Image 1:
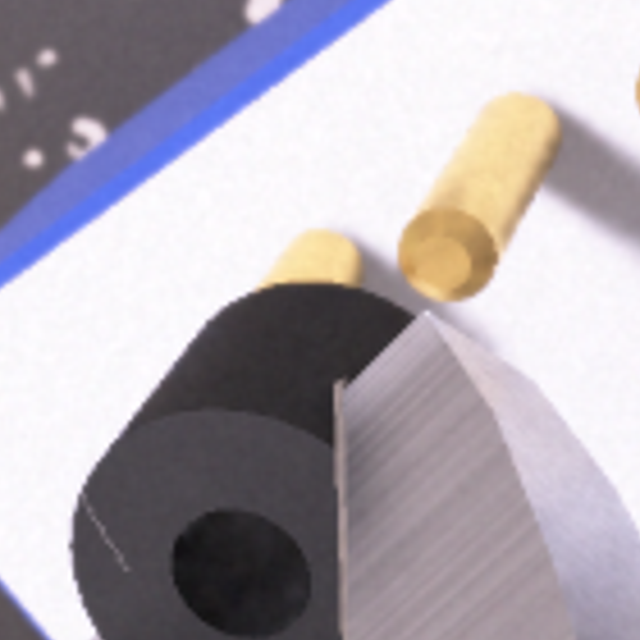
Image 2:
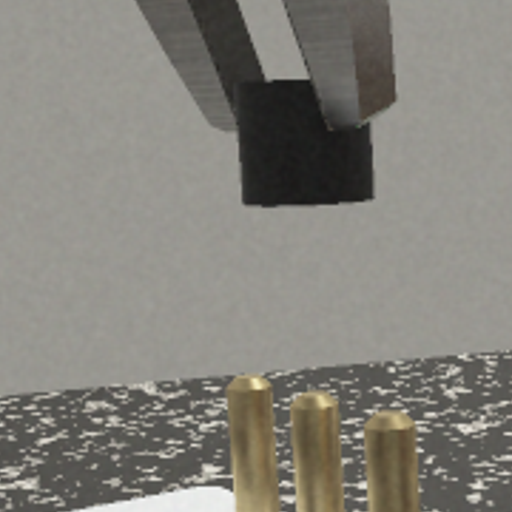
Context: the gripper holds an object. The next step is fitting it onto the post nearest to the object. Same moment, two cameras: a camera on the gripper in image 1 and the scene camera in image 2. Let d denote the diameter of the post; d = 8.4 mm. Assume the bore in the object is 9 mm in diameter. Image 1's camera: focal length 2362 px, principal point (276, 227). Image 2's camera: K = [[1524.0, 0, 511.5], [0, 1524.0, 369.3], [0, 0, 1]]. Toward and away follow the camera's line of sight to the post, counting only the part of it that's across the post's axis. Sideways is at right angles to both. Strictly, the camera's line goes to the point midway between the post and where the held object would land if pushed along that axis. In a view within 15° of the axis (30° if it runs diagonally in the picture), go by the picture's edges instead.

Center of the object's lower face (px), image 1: (327, 428)
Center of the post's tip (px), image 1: (442, 263)
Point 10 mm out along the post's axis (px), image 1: (413, 312)
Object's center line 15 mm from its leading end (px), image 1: (265, 533)
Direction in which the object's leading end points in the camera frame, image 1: [0.28, -0.36, 0.89]
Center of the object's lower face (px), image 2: (309, 201)
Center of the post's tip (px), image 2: (313, 393)
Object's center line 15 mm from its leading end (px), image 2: (303, 112)
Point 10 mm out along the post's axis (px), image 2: (309, 336)
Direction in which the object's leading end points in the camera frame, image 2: [0.04, 0.98, 0.17]
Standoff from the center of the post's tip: 33.0 mm
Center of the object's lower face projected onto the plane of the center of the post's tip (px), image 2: (320, 392)
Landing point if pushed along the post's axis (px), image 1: (434, 249)
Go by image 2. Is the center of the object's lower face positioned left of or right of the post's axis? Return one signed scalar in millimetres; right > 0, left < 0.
1.2
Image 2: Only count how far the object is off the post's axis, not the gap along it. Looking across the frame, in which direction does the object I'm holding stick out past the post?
To the right.
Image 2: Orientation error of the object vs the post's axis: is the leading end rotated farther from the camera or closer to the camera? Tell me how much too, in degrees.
0°
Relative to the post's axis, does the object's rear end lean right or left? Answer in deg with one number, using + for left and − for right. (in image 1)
0
